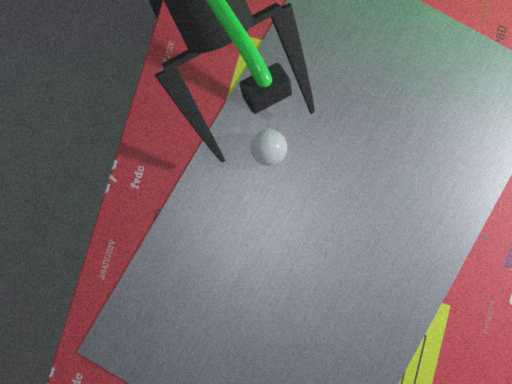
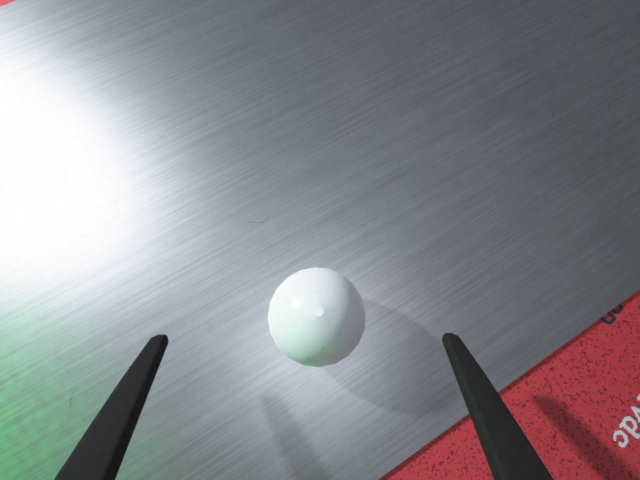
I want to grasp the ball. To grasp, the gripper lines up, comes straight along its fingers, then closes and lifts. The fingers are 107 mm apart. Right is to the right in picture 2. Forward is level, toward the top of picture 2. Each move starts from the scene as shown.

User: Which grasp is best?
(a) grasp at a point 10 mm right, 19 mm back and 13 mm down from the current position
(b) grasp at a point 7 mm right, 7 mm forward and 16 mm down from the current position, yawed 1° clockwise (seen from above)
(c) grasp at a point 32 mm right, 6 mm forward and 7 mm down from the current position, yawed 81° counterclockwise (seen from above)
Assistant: (b)
